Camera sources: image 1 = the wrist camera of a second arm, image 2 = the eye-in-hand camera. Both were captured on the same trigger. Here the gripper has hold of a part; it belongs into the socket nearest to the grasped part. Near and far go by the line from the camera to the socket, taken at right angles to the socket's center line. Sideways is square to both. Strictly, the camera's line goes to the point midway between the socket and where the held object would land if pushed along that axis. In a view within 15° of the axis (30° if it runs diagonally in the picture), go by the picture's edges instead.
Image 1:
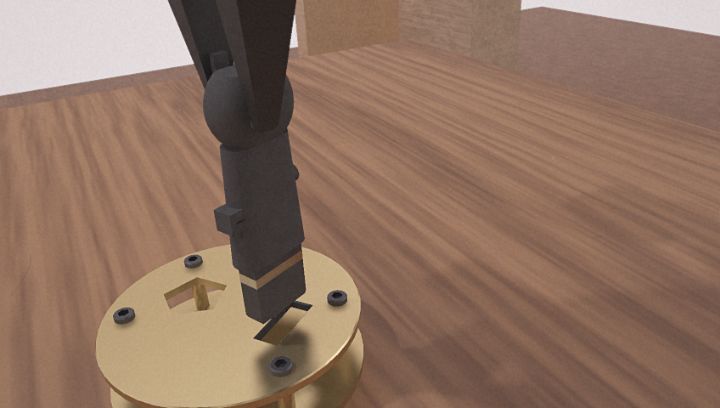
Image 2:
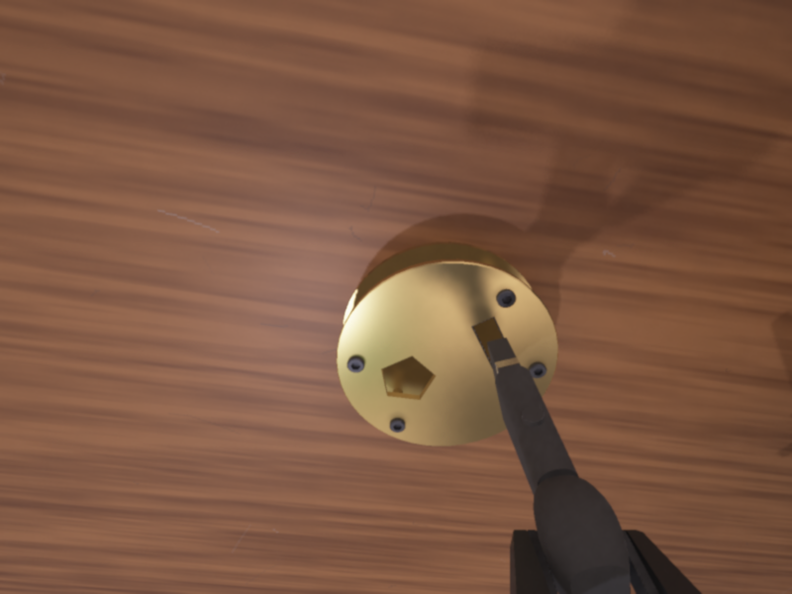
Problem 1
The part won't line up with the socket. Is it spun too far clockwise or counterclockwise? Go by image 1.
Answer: It's spun 11° too far clockwise.

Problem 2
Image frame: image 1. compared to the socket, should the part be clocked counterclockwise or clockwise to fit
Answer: counterclockwise

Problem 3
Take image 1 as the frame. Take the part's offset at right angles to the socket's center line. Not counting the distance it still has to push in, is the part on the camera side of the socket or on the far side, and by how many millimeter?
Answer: On the camera side, 2 mm.

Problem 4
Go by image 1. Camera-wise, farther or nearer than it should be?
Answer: Nearer

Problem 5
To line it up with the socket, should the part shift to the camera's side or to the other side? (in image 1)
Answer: the other side

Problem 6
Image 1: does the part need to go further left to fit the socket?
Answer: no

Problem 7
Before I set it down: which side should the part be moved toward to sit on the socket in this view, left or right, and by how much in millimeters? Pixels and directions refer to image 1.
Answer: Right, 1 millimeter

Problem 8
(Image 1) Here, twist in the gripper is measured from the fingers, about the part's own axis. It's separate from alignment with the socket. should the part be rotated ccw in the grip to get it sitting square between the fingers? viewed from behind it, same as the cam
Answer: no

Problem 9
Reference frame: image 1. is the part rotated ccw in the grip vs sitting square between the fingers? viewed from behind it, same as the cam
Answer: yes
